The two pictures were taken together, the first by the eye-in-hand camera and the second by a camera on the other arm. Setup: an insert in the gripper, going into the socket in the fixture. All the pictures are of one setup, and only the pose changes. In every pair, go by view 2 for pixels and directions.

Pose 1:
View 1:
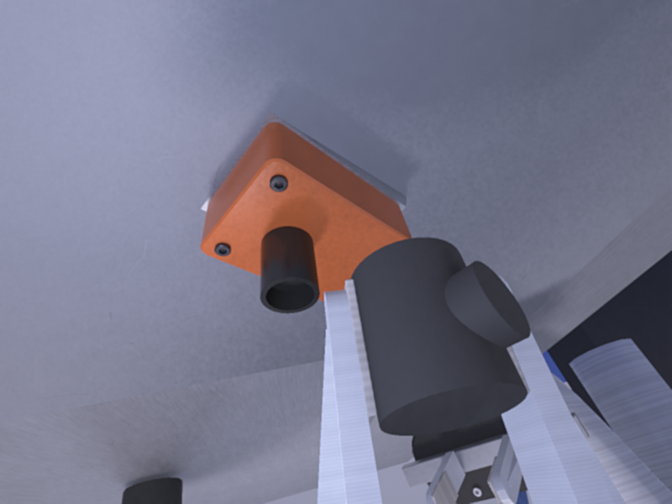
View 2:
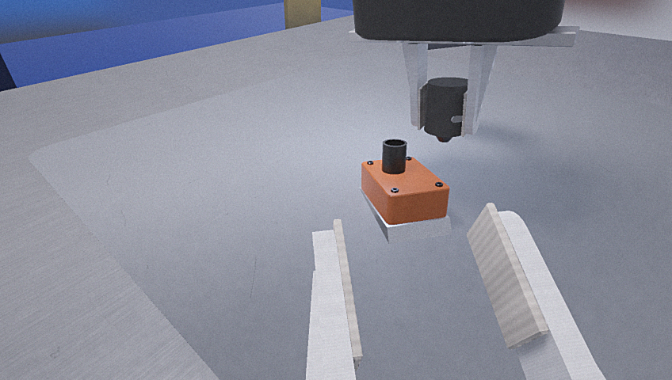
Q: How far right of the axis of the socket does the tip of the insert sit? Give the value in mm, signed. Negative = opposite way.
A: 29

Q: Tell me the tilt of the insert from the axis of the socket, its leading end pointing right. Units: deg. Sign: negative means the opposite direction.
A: 1

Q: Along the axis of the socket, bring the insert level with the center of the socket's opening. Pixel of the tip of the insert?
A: (443, 143)

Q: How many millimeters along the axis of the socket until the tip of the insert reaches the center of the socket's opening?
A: 2 mm

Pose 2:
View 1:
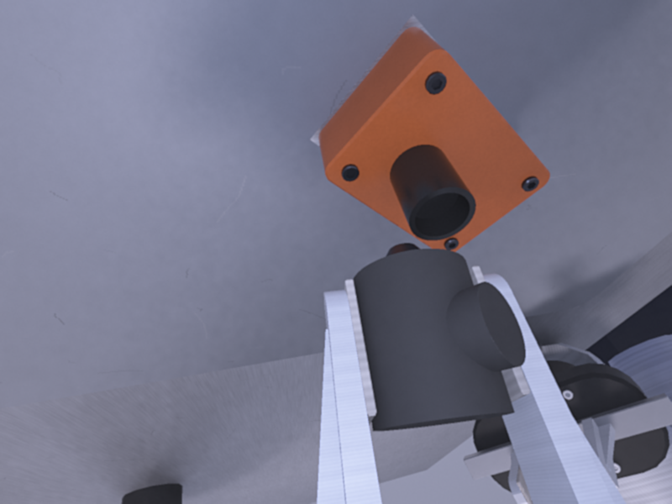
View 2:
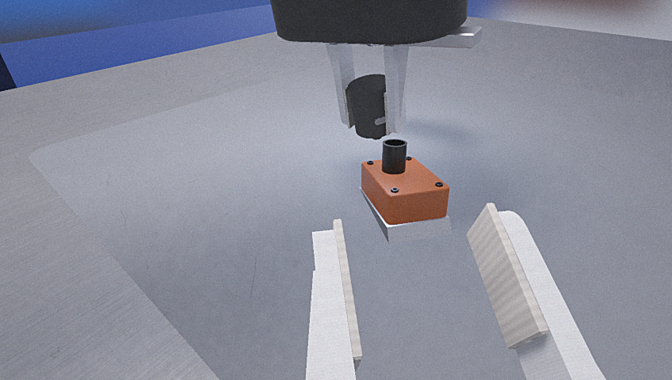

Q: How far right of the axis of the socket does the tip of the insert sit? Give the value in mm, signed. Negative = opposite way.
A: -11

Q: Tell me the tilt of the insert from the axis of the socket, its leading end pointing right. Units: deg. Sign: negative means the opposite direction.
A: 8

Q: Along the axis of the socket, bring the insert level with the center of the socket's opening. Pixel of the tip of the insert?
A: (376, 142)

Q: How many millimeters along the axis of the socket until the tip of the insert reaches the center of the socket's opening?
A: 4 mm

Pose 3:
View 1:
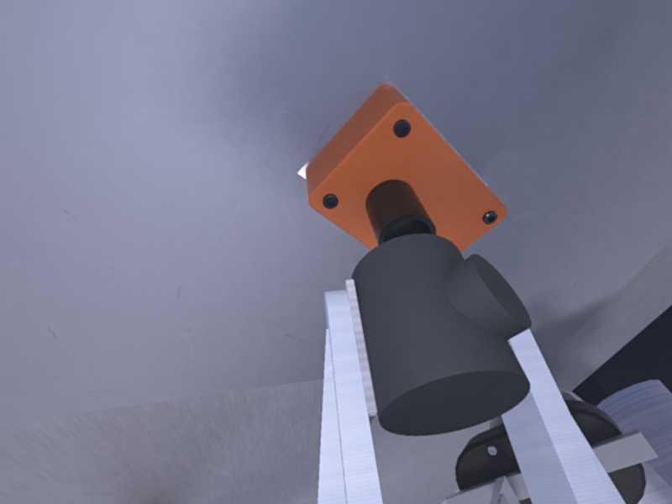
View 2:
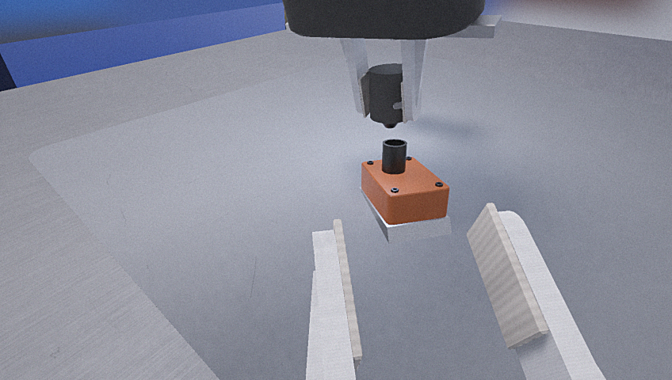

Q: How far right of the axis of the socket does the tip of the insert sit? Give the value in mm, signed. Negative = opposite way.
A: -3

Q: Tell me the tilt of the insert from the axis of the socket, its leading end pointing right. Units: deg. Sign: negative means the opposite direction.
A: 2

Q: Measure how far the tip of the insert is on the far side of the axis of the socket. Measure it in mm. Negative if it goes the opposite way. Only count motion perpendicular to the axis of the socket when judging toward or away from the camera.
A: 4

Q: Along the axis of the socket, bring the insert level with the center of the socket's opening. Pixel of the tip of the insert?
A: (389, 140)

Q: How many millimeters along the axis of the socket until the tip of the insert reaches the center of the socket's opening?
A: 9 mm

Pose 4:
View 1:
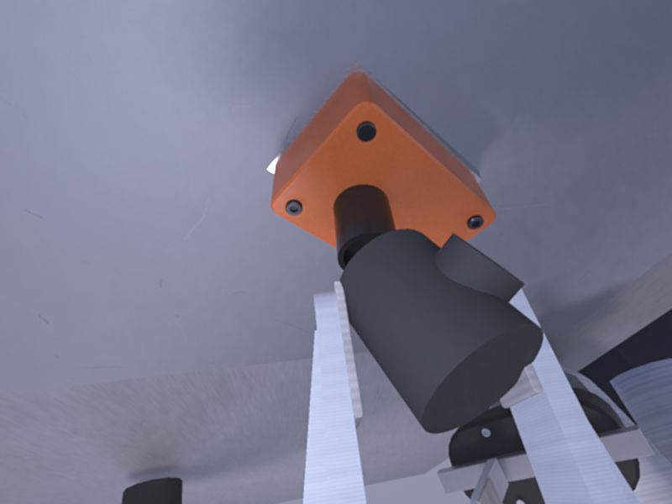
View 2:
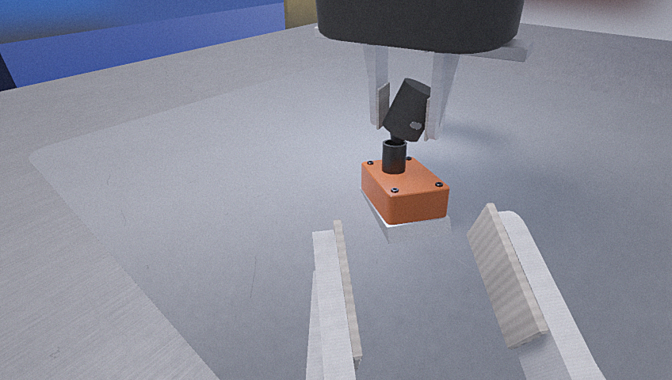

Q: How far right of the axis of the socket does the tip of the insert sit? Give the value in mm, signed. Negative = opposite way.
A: 0

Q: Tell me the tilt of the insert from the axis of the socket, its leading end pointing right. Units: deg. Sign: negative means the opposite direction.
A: -24

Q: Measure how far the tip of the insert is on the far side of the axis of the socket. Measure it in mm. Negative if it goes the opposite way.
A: 0

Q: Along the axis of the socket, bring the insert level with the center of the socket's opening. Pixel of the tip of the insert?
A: (395, 142)

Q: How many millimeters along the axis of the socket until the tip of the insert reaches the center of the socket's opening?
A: 1 mm
